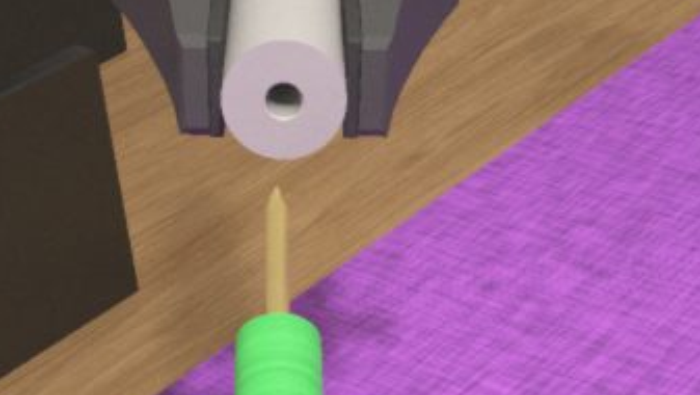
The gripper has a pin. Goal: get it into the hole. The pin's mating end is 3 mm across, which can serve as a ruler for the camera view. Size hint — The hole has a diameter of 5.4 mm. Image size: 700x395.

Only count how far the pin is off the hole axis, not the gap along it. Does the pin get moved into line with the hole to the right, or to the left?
right
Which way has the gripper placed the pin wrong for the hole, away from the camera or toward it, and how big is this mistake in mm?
Toward the camera, 1.0 mm.
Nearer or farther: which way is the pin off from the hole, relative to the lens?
Nearer
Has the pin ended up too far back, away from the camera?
No
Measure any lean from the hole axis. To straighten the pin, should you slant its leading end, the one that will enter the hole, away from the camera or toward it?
away
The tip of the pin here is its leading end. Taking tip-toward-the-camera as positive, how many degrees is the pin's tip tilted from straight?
14.1 degrees
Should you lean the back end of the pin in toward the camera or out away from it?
toward
